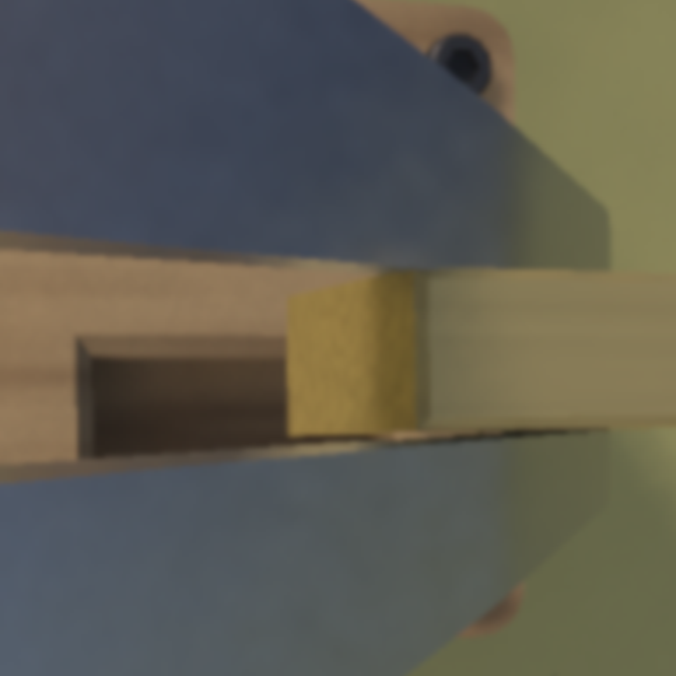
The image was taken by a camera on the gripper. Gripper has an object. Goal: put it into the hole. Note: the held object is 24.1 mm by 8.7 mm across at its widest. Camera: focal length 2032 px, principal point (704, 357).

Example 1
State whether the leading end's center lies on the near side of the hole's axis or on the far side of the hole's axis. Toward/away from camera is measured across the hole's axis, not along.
far side
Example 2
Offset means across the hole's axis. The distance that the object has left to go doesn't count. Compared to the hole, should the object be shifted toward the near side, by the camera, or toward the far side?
Toward the near side, 3.5 mm.
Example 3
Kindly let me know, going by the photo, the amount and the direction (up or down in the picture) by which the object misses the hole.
Up, 2.0 mm
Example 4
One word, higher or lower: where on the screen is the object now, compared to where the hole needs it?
higher
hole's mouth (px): (254, 414)
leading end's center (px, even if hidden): (462, 366)
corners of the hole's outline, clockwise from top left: (96, 354), (400, 354), (401, 469), (97, 478)
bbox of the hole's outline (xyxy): [96, 354, 401, 478]
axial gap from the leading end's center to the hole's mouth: 35.9 mm
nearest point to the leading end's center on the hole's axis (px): (415, 401)
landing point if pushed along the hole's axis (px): (294, 385)
